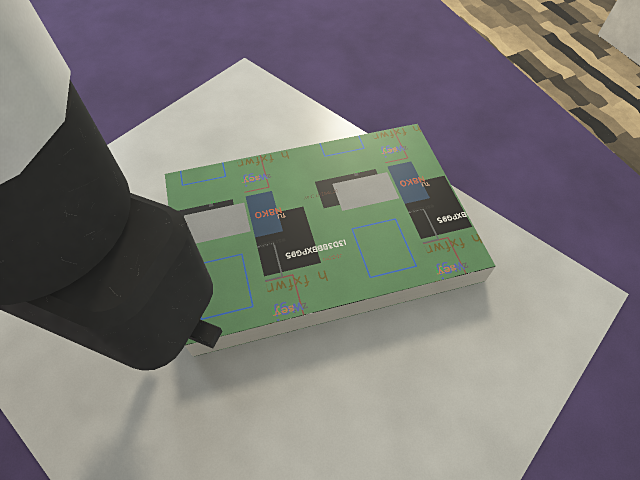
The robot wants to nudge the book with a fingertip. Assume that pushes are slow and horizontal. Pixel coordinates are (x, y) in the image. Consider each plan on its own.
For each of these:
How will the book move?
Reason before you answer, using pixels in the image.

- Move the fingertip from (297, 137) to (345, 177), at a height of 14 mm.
Center of mass: (319, 225)
Looking along the push, its line passes 45 mm left of the center of mass.
Pushing on the left turns it clockwise.
Answer: It slides, and turns clockwise by about 15° (seen from above).

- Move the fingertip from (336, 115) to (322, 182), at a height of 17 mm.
Center of mass: (319, 225)
Looking along the push, its line passes 4 mm right of the center of mass.
That leaves almost no lever to turn it.
Answer: It slides along with almost no turn.

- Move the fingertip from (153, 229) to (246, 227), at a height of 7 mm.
Center of mass: (319, 225)
Looking along the push, its line passes 3 mm left of the center of mass.
That leaves almost no lever to turn it.
Answer: It slides along with almost no turn.

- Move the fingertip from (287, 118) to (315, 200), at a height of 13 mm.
Center of mass: (319, 225)
Looking along the push, its line passes 3 mm left of the center of mass.
That leaves almost no lever to turn it.
Answer: It slides along with almost no turn.
